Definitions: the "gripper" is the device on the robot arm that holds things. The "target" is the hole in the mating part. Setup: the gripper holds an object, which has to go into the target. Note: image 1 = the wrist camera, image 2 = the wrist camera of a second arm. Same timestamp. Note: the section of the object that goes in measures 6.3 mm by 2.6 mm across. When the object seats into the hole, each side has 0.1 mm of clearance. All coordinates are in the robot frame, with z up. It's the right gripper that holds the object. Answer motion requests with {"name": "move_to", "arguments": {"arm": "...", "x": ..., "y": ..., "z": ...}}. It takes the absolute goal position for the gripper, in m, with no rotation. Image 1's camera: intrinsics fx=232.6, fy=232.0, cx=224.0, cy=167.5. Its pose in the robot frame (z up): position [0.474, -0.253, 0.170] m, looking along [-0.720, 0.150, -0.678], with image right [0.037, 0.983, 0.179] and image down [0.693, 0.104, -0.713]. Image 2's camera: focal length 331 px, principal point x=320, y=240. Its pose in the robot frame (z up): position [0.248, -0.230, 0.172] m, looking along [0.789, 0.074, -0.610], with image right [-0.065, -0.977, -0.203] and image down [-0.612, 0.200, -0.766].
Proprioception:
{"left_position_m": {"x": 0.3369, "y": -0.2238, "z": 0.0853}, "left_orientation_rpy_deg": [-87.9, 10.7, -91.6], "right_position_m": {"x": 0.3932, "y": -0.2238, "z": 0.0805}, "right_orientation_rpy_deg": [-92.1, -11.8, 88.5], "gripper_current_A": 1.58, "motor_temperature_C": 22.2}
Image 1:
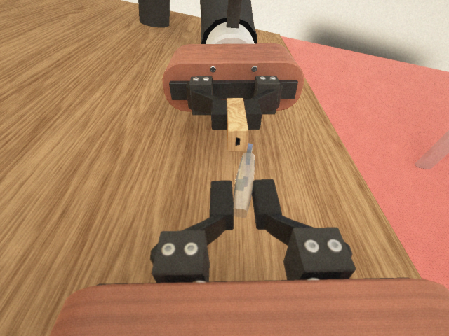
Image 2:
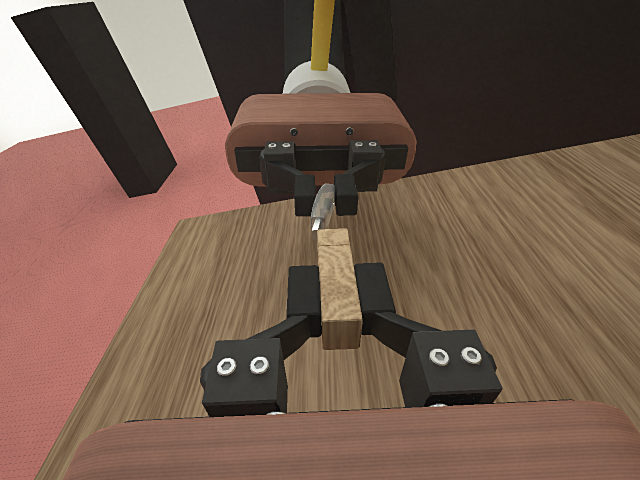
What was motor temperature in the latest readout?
22.2 C

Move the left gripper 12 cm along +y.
{"name": "move_to", "arguments": {"arm": "left", "x": 0.3369, "y": -0.1038, "z": 0.0853}}

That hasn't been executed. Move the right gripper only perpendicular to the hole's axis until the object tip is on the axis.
{"name": "move_to", "arguments": {"arm": "right", "x": 0.3930, "y": -0.2309, "z": 0.0791}}
